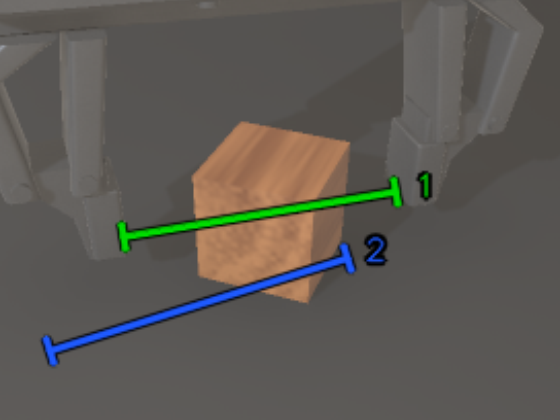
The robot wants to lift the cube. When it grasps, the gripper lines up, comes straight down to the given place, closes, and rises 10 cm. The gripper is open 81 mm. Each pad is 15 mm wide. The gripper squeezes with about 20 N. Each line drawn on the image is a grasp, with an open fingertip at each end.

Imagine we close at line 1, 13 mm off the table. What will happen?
It's held firmly, and lifts cleanly.
